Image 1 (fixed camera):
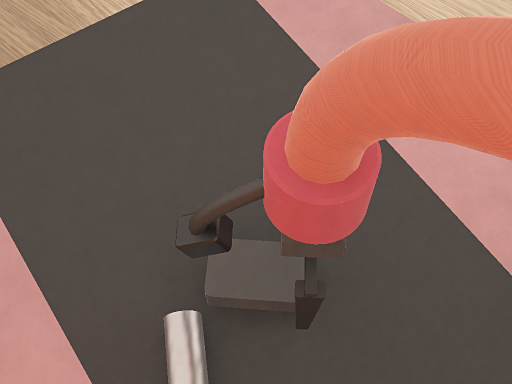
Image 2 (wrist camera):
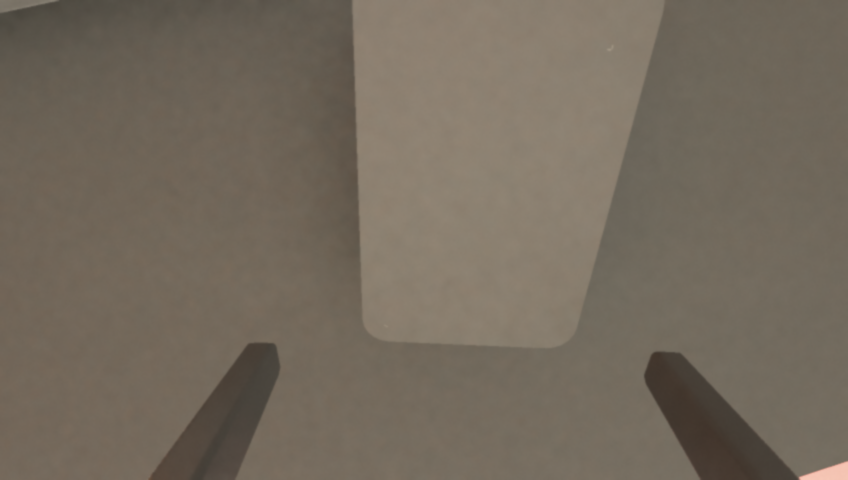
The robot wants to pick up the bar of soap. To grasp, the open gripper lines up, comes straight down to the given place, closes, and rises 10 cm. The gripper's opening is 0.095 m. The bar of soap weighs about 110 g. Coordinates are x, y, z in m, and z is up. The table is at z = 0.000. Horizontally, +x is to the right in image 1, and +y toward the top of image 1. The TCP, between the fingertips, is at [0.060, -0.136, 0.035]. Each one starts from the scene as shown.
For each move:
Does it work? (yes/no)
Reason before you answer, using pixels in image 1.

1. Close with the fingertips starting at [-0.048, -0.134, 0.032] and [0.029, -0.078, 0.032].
Open fingertips: [183, 270] and [266, 215]
Their height above the table: 0.032 m
Way in: clear.
Between the pads: nothing. They close 0.006 m short of it.
Answer: no

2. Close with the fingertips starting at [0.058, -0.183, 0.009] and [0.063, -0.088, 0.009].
Open fingertips: [300, 331] and [301, 235]
Their height above the table: 0.009 m
Way in: clear.
The fingers overlap it by 0.017 m from their tips.
Width at the pads: 0.057 m
Once gripped, the pads press on it about 5° from head-on.
Weight: about 110 g
Center of mass: [255, 274], 0.043 m horizontally from the middle of where it's gripped
The pads can hold that.
Answer: yes

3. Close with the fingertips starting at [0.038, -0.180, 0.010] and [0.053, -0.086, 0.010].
Open fingertips: [277, 327] and [291, 233]
Their height above the table: 0.010 m
Way in: clear.
The fingers overlap it by 0.017 m from their tips.
Width at the pads: 0.058 m
Once gripped, the pads press on it head-on.
Weight: about 110 g
Center of mass: [255, 274], 0.027 m horizontally from the middle of where it's gripped
The pads can hold that.
Answer: yes

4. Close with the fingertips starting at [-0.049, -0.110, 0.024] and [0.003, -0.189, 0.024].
Open fingertips: [184, 250] and [239, 333]
Their height above the table: 0.024 m
Way in: clear.
The fingers overlap it by 0.003 m from their tips.
They meet a corner or a slope.
That's too steep for friction to hold.
Answer: no

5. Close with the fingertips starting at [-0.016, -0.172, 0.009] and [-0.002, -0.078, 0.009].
Open fingertips: [217, 319] and [235, 226]
Their height above the table: 0.009 m
Way in: clear.
The fingers overlap it by 0.017 m from their tips.
Width at the pads: 0.058 m
Once gripped, the pads press on it head-on.
Weight: about 110 g
Center of mass: [255, 274], 0.028 m horizontally from the middle of where it's gripped
The pads can hold that.
Answer: yes

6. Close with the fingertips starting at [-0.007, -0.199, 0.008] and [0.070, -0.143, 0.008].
Open fingertips: [227, 349] and [311, 289]
Their height above the table: 0.008 m
Way in: clear.
The fingers overlap it by 0.019 m from their tips.
They meet a corner or a slope.
That's too steep for friction to hold.
Answer: no

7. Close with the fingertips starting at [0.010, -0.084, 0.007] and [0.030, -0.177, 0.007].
Open fingertips: [247, 232] and [268, 325]
Their height above the table: 0.007 m
Way in: clear.
The fingers overlap it by 0.019 m from their tips.
Width at the pads: 0.063 m
Once gripped, the pads press on it about 15° from head-on.
Weight: about 110 g
Center of mass: [255, 274], 0.002 m horizontally from the middle of where it's gripped
The pads can hold that.
Answer: yes

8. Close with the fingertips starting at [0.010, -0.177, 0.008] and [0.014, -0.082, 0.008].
Open fingertips: [246, 325] and [252, 230]
Their height above the table: 0.008 m
Way in: clear.
The fingers overlap it by 0.019 m from their tips.
Width at the pads: 0.058 m
Once gripped, the pads press on it head-on.
Weight: about 110 g
Center of mass: [255, 274], 0.006 m horizontally from the middle of where it's gripped
The pads can hold that.
Answer: yes
